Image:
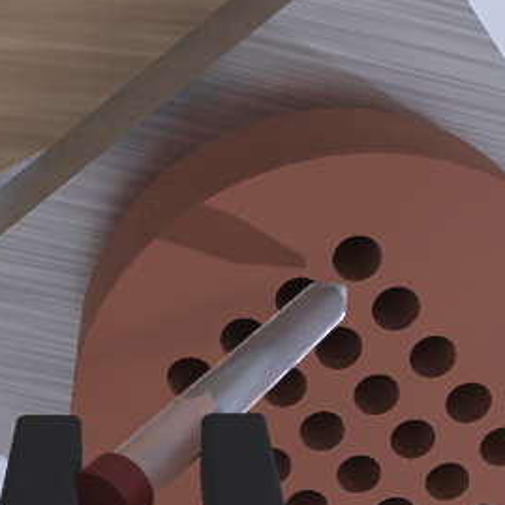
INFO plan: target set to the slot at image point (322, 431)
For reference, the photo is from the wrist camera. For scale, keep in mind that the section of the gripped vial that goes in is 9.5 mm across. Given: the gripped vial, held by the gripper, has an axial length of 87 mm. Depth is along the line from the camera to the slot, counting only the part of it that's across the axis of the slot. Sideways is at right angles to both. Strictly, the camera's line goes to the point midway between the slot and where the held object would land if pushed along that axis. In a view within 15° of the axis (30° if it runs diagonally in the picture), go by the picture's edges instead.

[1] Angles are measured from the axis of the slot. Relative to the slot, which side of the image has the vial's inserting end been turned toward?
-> Right
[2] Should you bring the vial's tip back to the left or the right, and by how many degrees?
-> The left, 32°
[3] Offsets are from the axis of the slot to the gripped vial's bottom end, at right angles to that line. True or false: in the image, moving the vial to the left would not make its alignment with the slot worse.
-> True
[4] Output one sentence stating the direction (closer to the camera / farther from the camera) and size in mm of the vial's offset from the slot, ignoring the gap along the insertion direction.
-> The vial is 33.7 mm closer to the camera.
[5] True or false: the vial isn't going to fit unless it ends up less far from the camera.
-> False
